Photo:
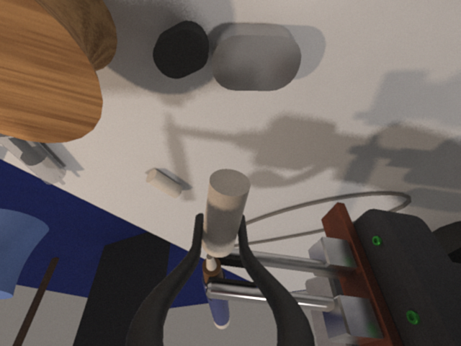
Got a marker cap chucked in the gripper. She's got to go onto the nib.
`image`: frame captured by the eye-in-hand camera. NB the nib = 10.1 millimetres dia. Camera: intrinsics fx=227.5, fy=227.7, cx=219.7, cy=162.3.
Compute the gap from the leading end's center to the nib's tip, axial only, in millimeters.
6.9 mm
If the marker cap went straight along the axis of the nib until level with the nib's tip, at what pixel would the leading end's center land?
(218, 249)
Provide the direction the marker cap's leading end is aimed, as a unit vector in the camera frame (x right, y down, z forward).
[-0.13, 0.80, 0.58]
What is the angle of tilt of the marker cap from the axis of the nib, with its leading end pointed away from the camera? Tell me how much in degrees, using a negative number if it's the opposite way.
-6.3
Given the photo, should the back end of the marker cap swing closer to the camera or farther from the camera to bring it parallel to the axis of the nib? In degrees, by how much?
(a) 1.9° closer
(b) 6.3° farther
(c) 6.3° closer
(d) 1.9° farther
c
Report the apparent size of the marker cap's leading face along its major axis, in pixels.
33 px
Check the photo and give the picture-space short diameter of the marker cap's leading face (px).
28 px
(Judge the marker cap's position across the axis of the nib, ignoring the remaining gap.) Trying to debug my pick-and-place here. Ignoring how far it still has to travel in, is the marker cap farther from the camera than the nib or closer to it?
Farther
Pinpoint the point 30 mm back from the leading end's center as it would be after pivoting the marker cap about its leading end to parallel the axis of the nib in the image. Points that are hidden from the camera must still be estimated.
(212, 201)
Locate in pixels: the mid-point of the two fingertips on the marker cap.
(220, 216)
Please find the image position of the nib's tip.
(209, 256)
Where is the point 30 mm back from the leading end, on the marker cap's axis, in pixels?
(227, 193)
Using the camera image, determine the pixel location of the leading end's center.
(217, 242)
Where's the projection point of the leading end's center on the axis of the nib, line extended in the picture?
(208, 249)
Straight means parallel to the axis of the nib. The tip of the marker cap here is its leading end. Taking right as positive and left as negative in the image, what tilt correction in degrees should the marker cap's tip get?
11.5°
